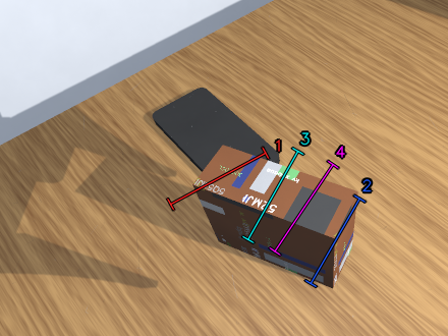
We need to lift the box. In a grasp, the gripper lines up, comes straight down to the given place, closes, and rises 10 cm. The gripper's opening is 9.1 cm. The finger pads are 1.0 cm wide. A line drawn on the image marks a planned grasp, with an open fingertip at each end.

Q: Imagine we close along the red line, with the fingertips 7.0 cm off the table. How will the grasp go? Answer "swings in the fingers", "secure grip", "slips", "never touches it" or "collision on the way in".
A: slips
